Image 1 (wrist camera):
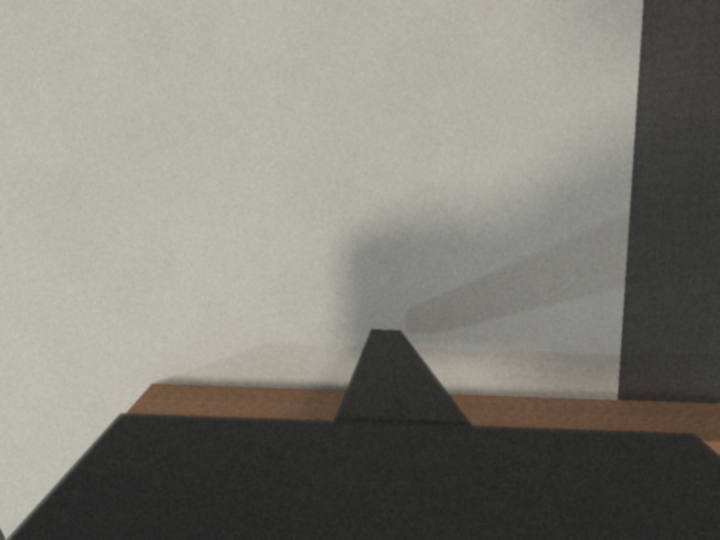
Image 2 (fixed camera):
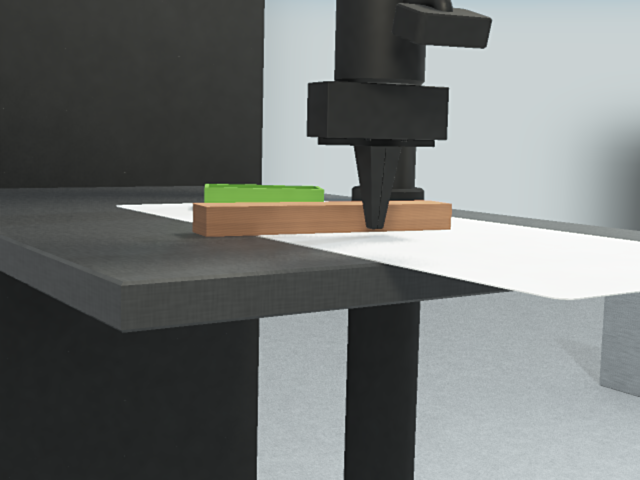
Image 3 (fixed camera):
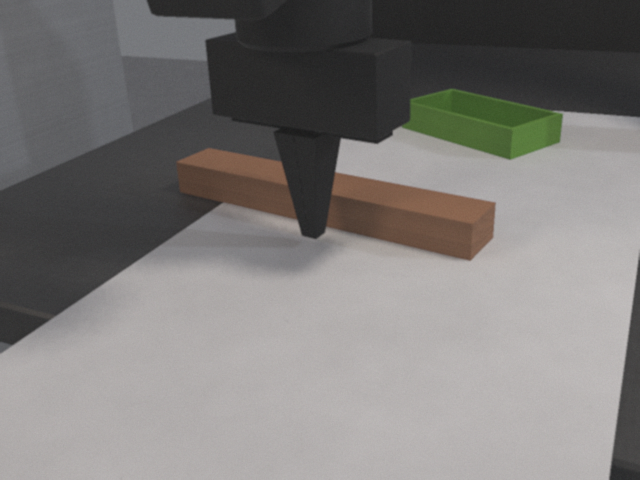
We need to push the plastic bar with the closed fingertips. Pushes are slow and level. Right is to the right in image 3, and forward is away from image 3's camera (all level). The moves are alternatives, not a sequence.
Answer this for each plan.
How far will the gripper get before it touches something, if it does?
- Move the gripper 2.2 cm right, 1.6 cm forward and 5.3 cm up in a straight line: All the way
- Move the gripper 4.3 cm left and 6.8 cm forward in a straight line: About 4.5 cm
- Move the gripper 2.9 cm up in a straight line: All the way
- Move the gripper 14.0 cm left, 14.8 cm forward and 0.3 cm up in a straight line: About 8.1 cm
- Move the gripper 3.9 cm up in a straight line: All the way
